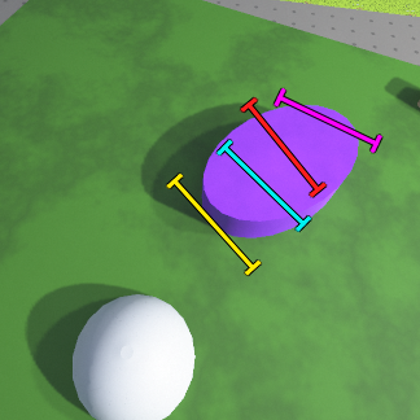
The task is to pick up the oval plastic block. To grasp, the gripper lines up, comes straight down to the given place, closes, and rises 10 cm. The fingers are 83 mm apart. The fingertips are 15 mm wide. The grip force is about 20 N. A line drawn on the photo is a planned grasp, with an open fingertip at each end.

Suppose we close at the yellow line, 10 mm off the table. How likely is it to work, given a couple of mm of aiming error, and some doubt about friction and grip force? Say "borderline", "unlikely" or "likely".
unlikely
